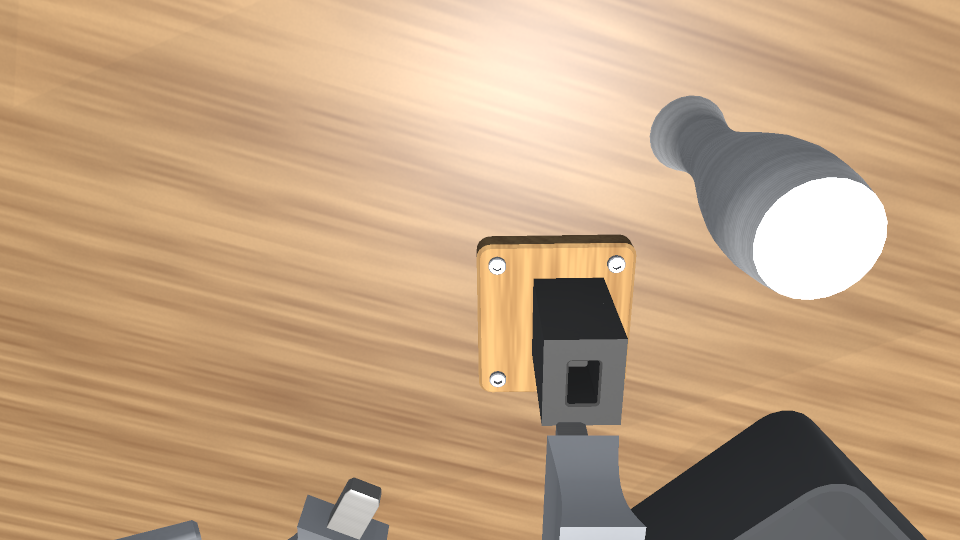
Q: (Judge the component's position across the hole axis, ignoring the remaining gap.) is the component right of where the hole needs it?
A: no
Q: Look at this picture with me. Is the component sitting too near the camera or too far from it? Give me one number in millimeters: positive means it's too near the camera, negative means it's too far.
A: -5.3 mm
